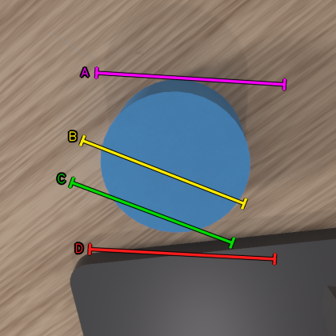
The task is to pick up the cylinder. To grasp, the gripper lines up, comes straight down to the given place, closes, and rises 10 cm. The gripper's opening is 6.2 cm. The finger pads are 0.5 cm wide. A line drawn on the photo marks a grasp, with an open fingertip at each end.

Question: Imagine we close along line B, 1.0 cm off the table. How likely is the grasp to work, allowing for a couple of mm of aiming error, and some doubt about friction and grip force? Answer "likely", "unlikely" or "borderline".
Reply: likely
